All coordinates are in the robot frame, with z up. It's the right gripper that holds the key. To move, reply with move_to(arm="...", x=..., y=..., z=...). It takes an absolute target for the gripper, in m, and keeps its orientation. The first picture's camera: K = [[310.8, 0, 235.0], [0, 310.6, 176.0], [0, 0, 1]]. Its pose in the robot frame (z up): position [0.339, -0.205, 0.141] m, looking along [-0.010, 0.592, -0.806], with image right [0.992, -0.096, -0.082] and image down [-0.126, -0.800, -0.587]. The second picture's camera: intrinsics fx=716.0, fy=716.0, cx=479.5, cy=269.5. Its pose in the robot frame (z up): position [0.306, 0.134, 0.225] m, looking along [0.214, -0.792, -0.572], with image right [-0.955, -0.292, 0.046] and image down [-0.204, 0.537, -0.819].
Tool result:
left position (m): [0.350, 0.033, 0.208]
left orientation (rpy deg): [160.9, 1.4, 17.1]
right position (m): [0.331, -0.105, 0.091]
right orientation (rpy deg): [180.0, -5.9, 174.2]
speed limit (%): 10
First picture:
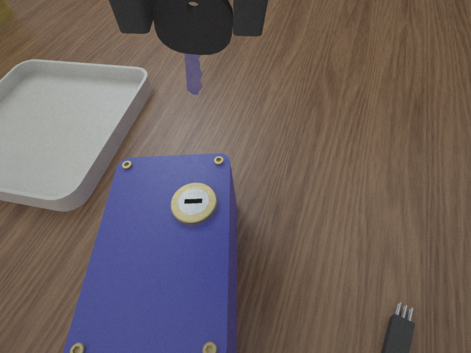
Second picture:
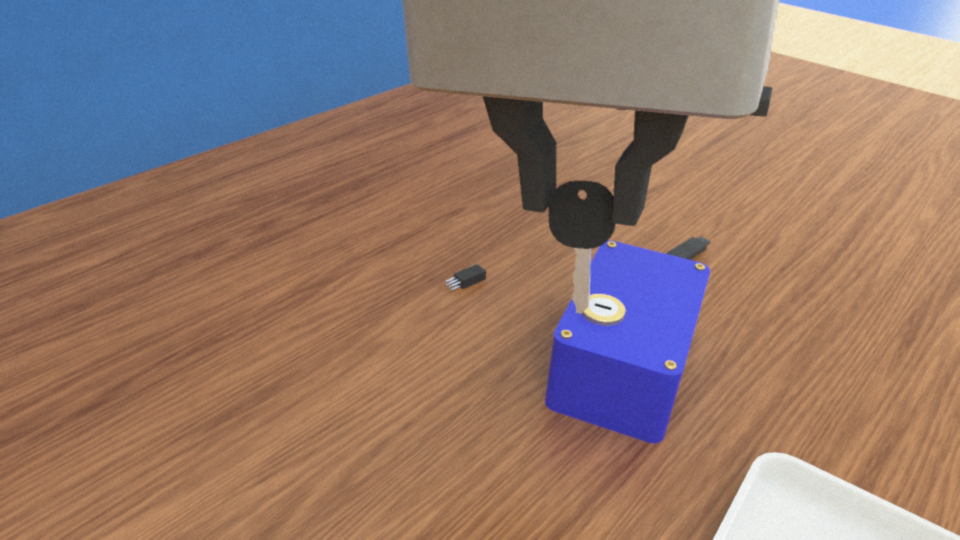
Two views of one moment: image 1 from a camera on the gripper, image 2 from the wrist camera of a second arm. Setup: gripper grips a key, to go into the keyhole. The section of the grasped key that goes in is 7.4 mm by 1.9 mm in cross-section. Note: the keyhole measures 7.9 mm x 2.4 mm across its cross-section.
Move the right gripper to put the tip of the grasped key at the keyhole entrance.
move_to(arm="right", x=0.324, y=-0.146, z=0.066)
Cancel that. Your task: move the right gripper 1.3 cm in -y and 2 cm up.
move_to(arm="right", x=0.331, y=-0.118, z=0.111)
